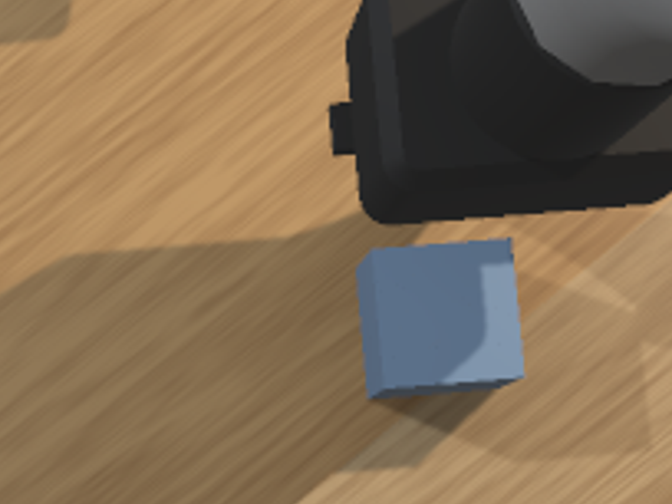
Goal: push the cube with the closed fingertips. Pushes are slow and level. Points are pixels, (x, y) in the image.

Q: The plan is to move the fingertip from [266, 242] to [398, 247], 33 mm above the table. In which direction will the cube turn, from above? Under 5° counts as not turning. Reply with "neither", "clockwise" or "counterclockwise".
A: clockwise
